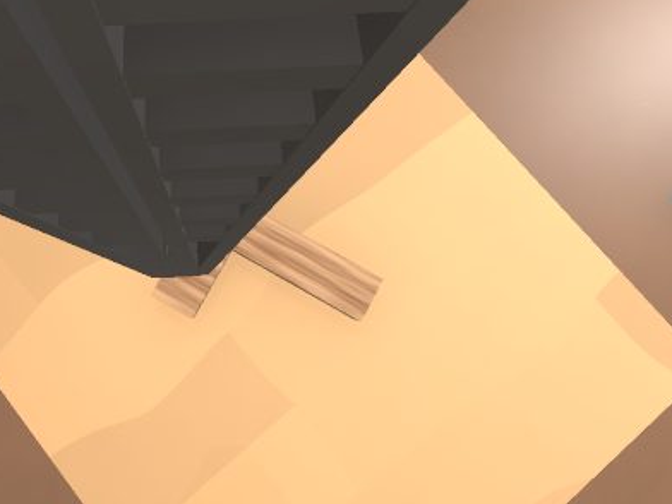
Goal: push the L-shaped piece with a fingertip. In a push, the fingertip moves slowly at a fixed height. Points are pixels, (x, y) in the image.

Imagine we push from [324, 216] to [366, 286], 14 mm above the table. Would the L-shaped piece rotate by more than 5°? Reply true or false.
true
